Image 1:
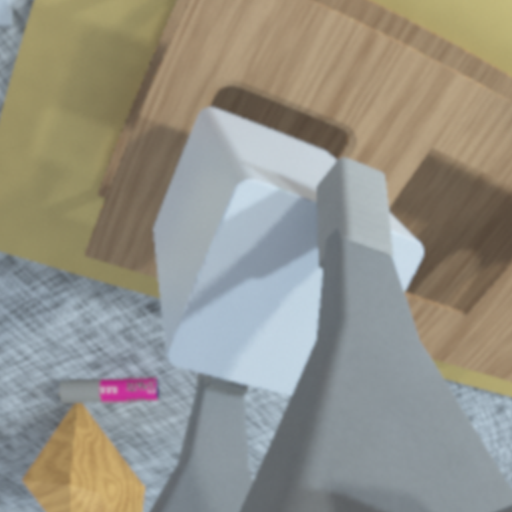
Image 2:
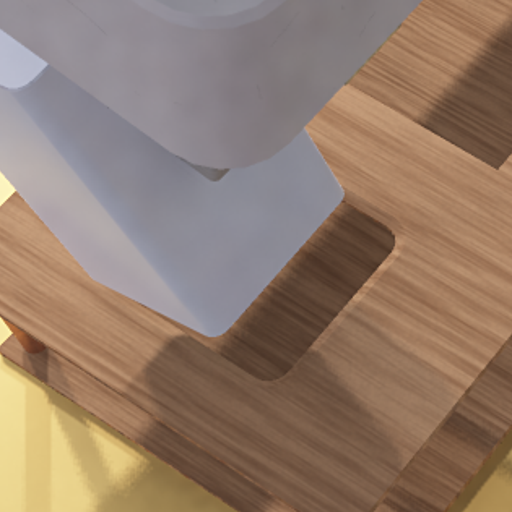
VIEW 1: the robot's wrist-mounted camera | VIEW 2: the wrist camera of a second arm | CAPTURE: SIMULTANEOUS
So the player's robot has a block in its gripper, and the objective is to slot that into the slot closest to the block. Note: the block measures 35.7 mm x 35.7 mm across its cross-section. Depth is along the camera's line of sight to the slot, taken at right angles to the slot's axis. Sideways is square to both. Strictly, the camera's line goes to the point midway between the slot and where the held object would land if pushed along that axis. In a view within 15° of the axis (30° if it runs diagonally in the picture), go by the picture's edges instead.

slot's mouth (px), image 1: x=258, y=166
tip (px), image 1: x=242, y=194
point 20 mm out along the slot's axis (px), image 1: x=263, y=210
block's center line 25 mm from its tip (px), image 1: x=260, y=231
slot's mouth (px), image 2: x=258, y=258
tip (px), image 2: x=217, y=234
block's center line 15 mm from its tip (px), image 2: x=175, y=178
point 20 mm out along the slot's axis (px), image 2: x=233, y=200
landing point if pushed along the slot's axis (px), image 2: x=238, y=280
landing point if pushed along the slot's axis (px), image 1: x=240, y=159
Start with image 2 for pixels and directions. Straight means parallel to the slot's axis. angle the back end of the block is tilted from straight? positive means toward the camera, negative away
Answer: -15.1°
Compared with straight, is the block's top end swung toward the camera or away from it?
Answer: The top end is swung away from the camera.
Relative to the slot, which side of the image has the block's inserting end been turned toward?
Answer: Right
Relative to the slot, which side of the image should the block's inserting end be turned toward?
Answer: Left
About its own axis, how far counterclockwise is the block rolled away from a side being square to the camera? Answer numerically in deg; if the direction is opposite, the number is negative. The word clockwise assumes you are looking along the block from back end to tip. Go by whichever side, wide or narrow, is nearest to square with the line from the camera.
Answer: 20.5
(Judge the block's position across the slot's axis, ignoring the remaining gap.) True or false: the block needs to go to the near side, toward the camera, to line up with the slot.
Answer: False
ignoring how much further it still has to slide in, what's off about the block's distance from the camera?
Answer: it's too close
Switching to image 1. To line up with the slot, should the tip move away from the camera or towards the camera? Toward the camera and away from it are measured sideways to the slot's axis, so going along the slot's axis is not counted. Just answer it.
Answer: away
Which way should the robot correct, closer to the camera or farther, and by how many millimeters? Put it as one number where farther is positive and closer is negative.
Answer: +2.7 mm
